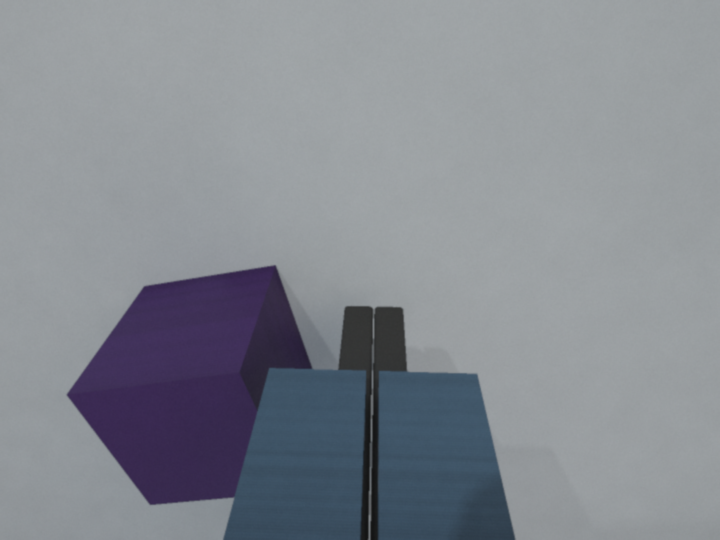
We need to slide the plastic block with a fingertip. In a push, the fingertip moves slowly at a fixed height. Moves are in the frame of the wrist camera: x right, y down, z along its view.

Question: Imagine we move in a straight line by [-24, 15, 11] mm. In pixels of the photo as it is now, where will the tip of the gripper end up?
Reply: [277, 393]

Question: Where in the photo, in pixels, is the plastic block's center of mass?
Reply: [214, 381]

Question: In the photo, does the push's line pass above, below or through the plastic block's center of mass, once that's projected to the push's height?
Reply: Below it

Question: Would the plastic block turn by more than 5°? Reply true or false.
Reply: true

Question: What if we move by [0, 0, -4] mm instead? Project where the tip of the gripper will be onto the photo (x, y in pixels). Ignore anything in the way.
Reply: [373, 342]
